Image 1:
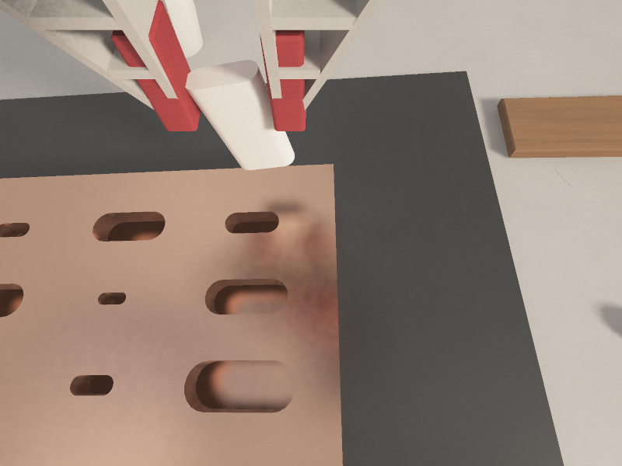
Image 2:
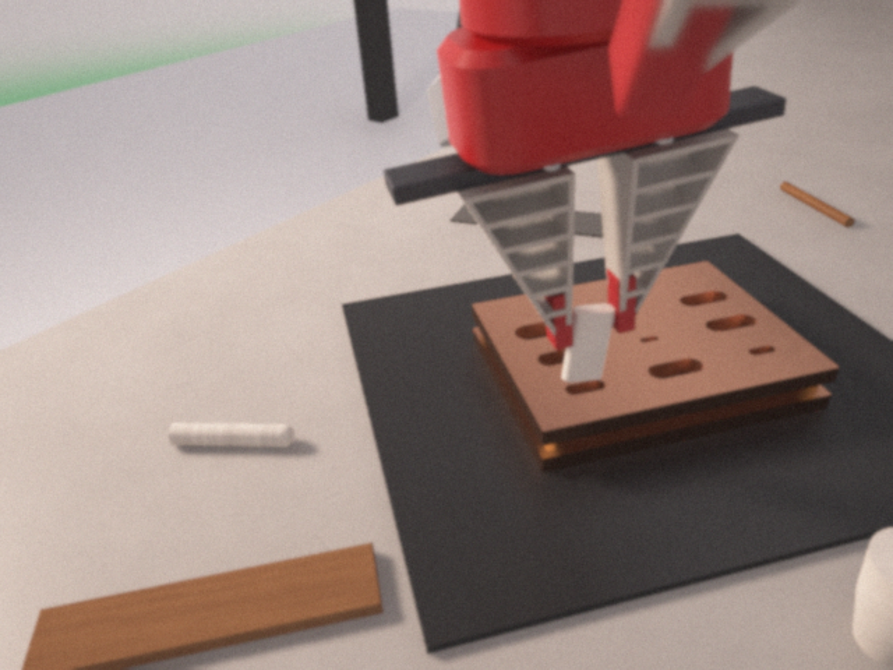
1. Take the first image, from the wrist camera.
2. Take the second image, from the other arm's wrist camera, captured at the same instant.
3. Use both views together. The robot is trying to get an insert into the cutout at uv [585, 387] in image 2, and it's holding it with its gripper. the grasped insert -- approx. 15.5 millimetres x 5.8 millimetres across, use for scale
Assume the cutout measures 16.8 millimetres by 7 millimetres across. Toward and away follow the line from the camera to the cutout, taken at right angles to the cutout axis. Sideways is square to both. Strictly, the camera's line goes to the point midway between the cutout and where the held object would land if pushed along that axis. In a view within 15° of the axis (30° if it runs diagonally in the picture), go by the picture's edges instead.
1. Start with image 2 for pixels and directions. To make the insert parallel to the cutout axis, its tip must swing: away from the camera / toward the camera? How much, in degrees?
Away, 3 degrees
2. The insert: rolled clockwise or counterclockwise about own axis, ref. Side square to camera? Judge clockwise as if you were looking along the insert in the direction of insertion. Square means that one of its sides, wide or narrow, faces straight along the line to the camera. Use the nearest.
Counterclockwise
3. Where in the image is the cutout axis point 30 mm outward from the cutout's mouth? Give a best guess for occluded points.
[589, 323]
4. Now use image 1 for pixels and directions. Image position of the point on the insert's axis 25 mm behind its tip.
[228, 90]
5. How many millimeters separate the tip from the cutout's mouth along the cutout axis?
15 mm
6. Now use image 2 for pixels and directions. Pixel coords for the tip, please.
[581, 376]
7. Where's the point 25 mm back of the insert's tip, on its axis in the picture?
[592, 318]
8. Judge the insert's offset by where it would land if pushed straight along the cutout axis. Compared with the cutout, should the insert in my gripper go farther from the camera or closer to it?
It should go farther from the camera.
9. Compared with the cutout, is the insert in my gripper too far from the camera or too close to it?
It's too close to the camera.
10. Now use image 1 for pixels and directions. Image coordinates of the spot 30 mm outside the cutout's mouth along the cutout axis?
[218, 167]
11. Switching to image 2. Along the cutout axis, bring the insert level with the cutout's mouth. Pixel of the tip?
[580, 408]
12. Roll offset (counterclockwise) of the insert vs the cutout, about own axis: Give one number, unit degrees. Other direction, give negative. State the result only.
0
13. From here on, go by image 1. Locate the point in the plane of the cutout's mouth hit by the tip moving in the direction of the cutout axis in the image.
[276, 187]
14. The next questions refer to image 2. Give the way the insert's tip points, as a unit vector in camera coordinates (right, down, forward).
[-0.05, 0.85, 0.52]
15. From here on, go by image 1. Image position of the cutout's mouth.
[251, 222]
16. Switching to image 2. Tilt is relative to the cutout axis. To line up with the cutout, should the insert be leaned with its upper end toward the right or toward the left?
Its upper end should be leaned toward the left.
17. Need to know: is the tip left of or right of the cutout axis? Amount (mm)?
Left, 2 mm
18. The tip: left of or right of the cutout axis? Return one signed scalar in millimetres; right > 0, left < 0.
-2
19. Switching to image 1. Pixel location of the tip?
[267, 159]
